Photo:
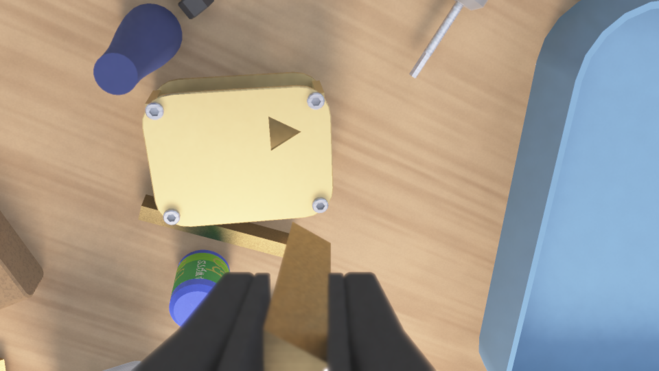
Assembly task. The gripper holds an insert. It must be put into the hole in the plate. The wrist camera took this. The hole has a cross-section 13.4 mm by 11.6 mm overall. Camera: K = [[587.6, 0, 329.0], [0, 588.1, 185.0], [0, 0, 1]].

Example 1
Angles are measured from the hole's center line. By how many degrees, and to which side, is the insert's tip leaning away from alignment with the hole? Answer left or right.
5 degrees, right
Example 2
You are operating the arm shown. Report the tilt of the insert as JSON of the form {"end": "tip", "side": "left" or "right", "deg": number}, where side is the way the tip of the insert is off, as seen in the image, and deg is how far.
{"end": "tip", "side": "right", "deg": 5}
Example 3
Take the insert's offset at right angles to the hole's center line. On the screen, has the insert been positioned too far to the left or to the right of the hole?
It has been positioned too far to the right.
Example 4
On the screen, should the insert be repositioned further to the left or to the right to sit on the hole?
It should be repositioned further to the left.
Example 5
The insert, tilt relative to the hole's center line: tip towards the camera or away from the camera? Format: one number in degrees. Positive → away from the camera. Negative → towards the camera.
15
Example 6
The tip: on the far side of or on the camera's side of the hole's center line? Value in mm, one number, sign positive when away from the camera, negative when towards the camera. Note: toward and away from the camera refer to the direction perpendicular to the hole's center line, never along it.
1.9
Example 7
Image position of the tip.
[305, 242]
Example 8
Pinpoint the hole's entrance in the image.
[280, 133]
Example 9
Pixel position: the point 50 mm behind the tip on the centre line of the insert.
[293, 324]
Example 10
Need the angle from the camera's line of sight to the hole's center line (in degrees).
19°
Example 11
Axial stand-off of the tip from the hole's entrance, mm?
78.2 mm
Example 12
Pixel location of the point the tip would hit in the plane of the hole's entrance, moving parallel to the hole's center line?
[289, 136]
